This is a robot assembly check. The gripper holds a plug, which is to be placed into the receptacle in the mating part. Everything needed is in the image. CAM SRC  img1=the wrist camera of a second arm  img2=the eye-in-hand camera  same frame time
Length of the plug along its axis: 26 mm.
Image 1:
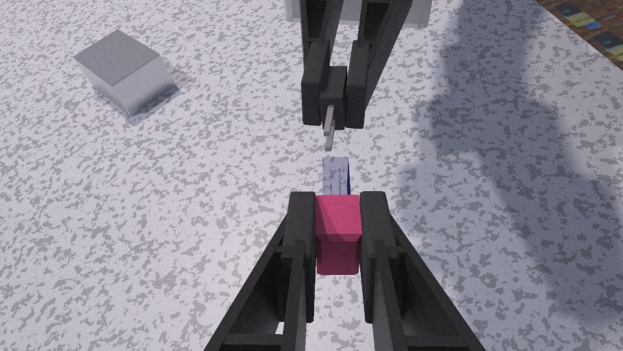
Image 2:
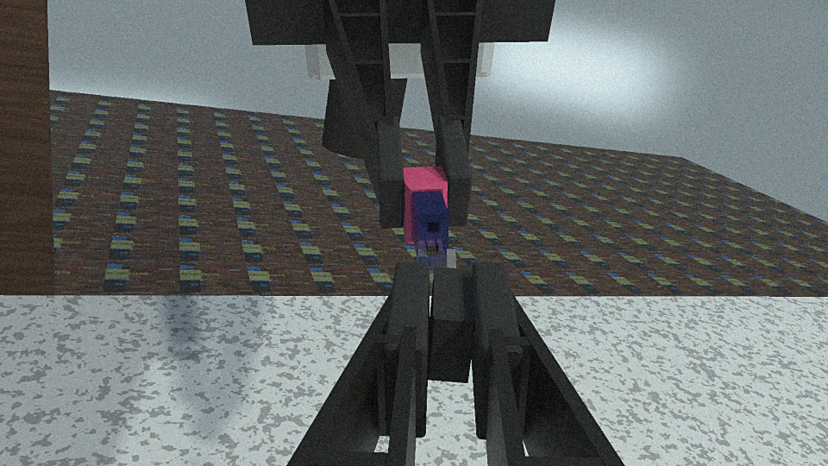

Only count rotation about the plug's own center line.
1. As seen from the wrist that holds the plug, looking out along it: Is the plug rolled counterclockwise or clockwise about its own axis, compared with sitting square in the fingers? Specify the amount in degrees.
Clockwise, 4°

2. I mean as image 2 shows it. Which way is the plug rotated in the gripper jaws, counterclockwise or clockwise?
Clockwise
